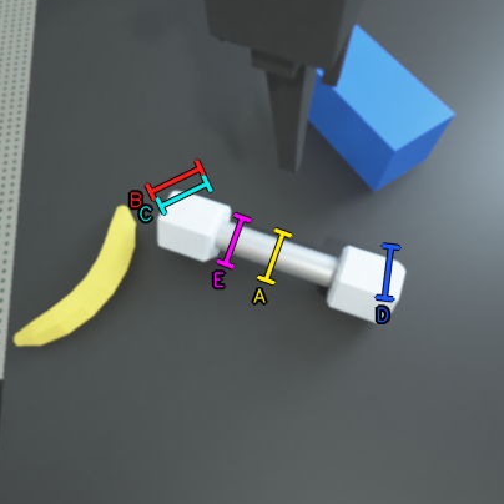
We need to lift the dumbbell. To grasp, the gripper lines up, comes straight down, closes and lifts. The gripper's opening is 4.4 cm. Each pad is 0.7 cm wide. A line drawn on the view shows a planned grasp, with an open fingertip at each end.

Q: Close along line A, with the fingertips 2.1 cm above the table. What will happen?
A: It's held firmly, and lifts cleanly.
